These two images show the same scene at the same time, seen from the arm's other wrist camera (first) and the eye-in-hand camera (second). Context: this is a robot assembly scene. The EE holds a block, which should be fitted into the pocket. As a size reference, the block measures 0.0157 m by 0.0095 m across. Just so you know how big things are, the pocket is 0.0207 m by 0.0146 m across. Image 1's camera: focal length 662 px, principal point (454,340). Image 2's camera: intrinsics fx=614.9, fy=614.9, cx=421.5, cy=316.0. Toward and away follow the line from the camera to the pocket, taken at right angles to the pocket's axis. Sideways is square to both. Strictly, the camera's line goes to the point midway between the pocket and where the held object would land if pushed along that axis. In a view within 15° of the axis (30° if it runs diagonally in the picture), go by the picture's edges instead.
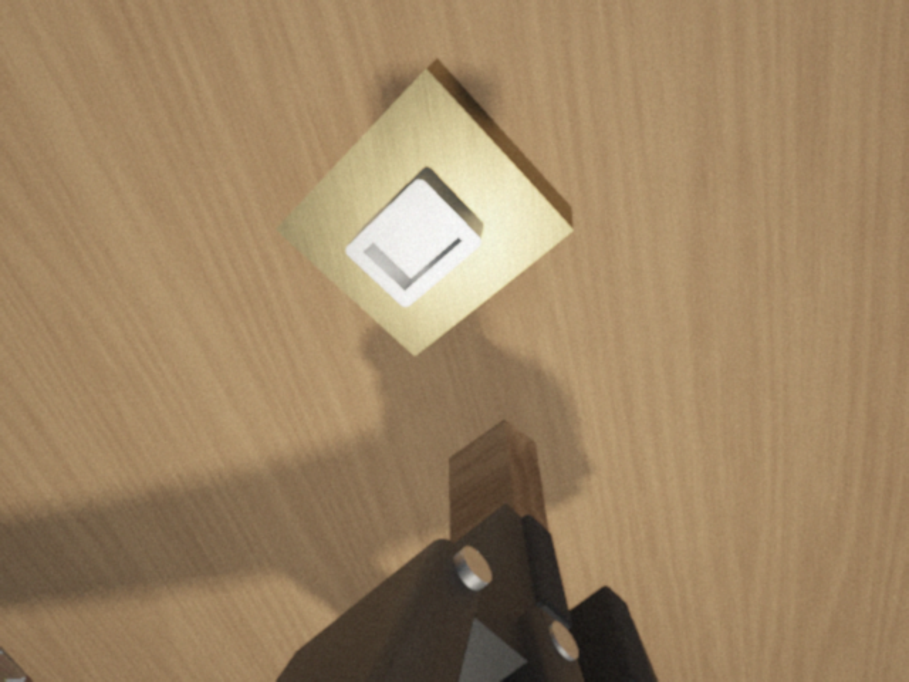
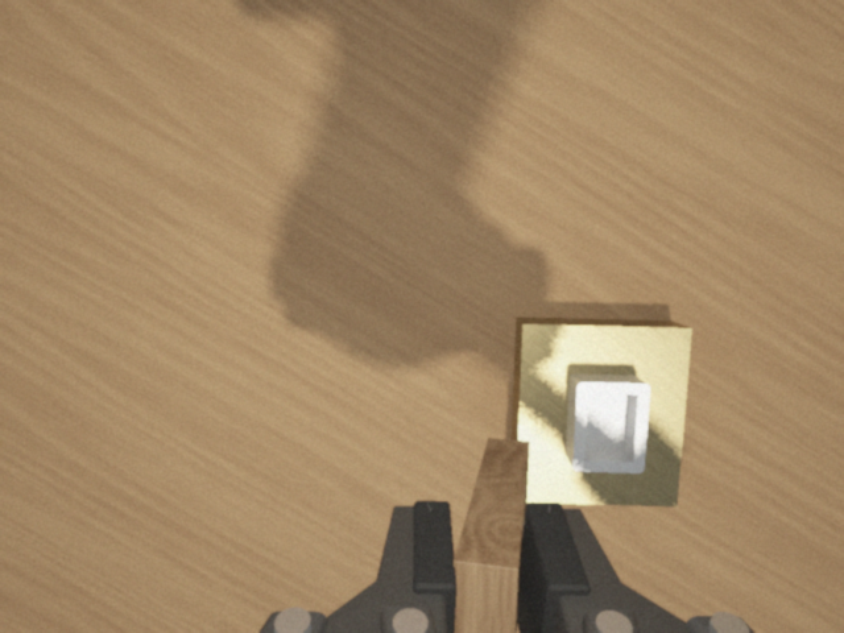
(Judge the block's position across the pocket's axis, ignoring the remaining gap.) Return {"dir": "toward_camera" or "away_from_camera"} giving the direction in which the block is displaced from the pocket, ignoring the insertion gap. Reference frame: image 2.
{"dir": "toward_camera"}

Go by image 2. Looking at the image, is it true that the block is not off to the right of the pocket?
Yes

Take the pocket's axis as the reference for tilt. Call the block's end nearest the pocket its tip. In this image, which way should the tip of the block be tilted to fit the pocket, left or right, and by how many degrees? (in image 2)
Left, 9.4 degrees

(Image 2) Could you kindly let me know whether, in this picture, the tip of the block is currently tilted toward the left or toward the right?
The tip is tilted toward the right.

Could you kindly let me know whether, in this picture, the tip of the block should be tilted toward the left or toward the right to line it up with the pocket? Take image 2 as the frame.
The tip should be tilted toward the left.
